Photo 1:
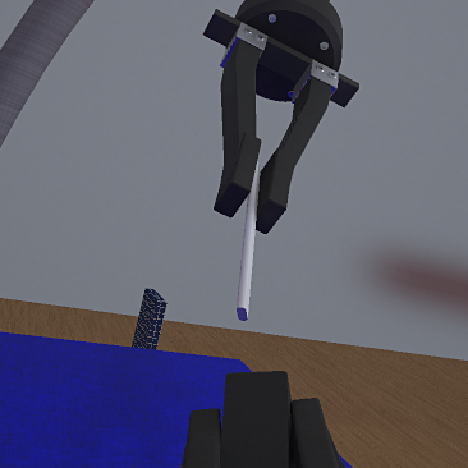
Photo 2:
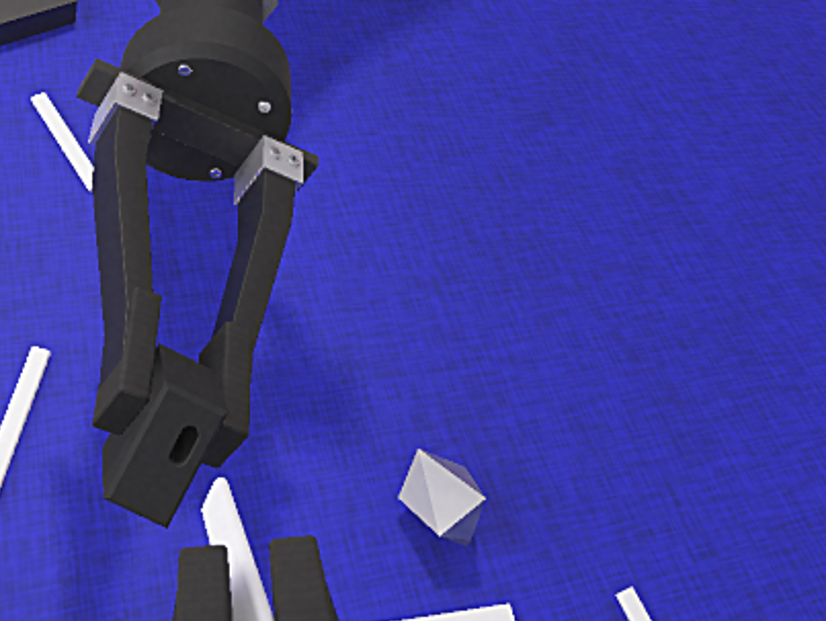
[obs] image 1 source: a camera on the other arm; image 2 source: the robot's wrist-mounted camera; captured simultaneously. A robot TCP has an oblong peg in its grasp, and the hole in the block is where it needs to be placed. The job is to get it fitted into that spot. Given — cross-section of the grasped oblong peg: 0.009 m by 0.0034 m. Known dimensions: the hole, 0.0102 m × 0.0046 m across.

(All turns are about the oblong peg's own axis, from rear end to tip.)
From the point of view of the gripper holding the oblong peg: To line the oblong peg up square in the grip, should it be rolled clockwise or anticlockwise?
Anticlockwise
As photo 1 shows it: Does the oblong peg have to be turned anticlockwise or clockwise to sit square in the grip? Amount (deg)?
Clockwise, 32 deg
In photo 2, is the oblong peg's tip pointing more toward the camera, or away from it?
Away
